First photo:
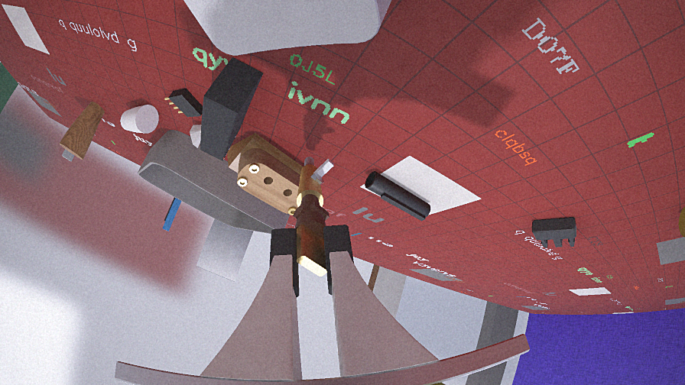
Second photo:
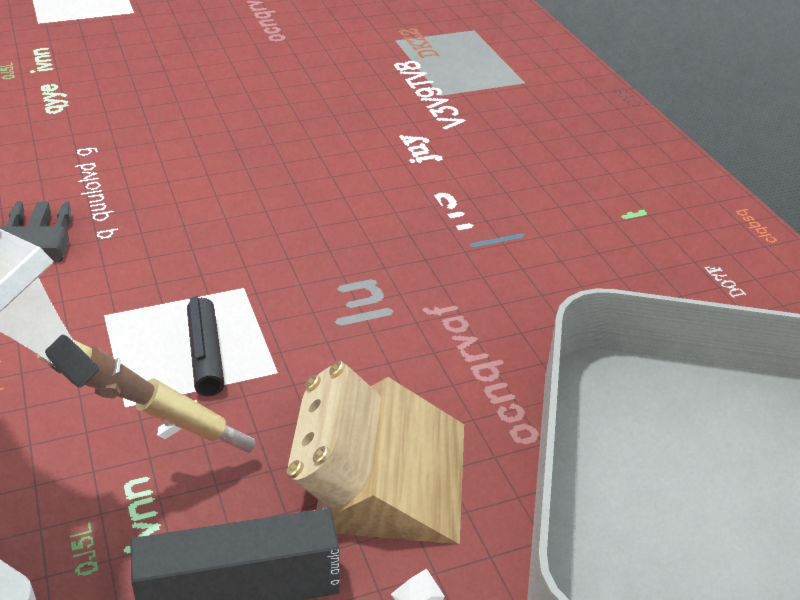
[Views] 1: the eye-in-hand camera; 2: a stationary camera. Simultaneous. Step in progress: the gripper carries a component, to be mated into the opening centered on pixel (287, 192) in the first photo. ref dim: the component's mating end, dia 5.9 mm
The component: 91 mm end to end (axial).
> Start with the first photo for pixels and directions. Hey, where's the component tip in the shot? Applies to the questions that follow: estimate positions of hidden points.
(309, 160)
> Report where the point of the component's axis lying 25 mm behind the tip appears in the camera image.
(309, 178)
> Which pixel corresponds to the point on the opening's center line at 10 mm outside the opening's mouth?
(289, 202)
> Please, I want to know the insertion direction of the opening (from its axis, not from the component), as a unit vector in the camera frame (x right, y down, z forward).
[-0.26, -0.64, 0.72]
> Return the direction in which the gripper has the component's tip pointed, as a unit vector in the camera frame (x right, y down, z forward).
[-0.12, -0.51, 0.85]
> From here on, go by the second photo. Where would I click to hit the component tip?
(250, 445)
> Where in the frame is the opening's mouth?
(314, 405)
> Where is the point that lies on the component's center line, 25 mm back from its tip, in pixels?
(199, 420)
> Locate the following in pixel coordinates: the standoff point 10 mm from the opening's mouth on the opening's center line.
(296, 390)
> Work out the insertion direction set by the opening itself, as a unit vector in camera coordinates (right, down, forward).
[0.64, 0.62, 0.45]
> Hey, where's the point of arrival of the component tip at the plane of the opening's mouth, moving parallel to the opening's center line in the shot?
(256, 450)
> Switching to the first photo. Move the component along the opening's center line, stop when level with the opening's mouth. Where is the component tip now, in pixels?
(308, 157)
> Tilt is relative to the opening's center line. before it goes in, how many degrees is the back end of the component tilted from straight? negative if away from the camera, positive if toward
+11.1°
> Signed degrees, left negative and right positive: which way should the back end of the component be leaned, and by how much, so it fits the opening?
+7.3°
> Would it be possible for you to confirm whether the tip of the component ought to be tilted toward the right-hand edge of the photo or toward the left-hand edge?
It ought to be tilted toward the left-hand edge.
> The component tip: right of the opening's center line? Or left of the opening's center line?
right
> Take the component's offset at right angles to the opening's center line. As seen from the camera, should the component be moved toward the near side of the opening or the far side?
far
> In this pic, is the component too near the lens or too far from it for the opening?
Too near
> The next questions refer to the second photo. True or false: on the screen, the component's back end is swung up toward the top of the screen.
False
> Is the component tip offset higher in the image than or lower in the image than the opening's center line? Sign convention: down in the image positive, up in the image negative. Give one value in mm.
26.6
